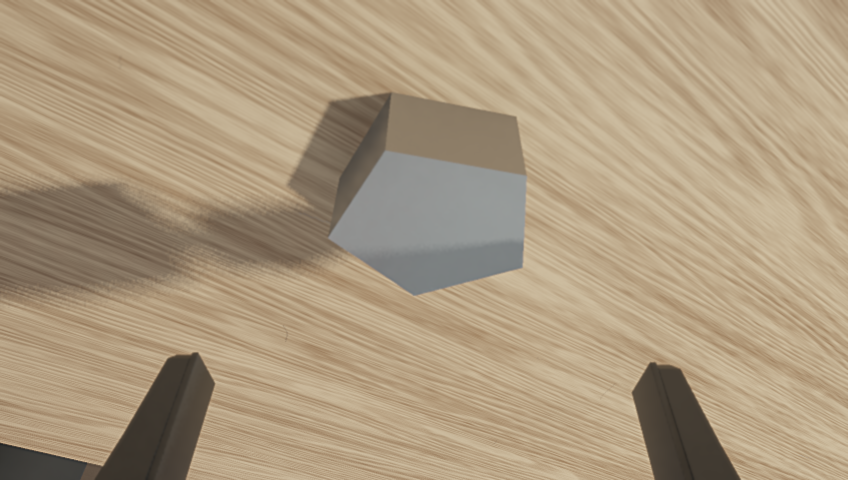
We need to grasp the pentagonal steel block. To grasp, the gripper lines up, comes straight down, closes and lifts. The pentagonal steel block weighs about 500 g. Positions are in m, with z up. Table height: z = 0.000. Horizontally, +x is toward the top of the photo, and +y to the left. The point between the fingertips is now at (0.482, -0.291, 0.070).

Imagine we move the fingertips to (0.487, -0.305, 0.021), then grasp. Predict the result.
It's held firmly, and lifts cleanly.

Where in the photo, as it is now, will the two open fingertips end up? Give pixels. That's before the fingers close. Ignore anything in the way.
(297, 210) and (649, 217)
